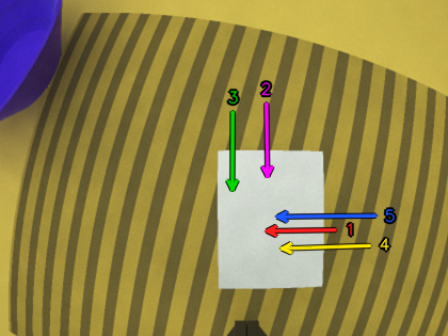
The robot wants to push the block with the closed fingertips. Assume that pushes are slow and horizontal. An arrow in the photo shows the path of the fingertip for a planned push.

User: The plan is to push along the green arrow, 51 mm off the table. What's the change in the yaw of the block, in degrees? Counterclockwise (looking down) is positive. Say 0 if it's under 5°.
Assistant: 11
